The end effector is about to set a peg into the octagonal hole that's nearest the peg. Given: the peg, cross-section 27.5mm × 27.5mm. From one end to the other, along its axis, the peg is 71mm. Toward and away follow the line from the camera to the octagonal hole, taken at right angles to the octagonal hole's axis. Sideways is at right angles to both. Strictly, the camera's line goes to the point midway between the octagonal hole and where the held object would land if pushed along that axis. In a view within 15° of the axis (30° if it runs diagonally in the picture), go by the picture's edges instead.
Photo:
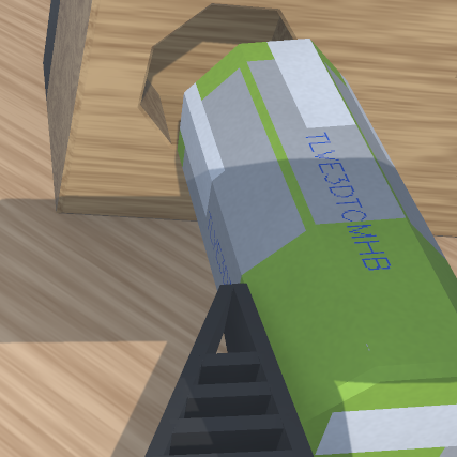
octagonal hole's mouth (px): [221, 83]
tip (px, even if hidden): [257, 112]
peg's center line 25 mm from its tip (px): [294, 202]
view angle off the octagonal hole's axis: 34°
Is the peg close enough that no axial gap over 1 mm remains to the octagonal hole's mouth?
no
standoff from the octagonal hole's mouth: 9.8 mm
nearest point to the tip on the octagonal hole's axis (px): [231, 113]
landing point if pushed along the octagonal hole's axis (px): [246, 82]
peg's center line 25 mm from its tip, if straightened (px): [291, 202]
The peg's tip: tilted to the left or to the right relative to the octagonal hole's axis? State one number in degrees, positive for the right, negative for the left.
-1
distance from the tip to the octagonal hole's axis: 4.6 mm
